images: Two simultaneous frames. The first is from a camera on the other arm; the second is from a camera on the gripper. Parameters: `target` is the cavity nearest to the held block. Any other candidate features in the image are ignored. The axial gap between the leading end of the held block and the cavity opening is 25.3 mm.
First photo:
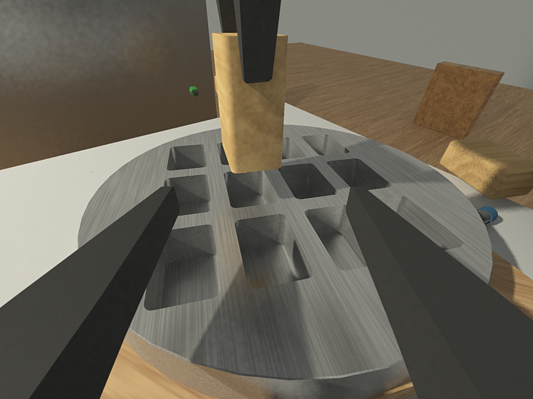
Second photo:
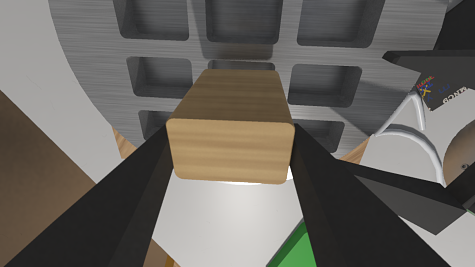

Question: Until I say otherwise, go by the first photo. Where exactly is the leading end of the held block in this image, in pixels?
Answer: (249, 154)
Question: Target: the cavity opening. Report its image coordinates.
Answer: (248, 185)
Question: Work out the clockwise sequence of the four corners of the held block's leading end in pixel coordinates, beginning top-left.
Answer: (221, 143), (262, 139), (283, 168), (232, 174)
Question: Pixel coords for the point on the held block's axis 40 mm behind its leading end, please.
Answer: (247, 91)
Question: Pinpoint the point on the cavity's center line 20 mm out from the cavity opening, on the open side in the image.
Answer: (247, 161)
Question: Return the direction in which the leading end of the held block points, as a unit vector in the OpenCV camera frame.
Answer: [-0.01, 0.82, 0.57]
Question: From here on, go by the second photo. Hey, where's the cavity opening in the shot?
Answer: (240, 82)
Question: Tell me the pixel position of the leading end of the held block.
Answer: (240, 93)
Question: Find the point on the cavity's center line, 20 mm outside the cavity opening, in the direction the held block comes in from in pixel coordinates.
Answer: (238, 91)
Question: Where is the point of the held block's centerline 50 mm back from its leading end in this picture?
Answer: (233, 130)
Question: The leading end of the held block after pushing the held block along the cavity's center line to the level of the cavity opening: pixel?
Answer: (241, 81)
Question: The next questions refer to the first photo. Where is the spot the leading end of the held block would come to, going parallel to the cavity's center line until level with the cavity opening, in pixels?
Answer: (250, 186)
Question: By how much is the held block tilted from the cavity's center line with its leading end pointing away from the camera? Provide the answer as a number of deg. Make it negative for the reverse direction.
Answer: -0.3
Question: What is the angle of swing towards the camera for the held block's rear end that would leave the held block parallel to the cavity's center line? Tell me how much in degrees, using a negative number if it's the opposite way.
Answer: 0.3
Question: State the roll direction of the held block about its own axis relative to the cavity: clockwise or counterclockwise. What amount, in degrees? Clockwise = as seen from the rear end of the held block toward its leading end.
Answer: Counterclockwise, 1.4 degrees
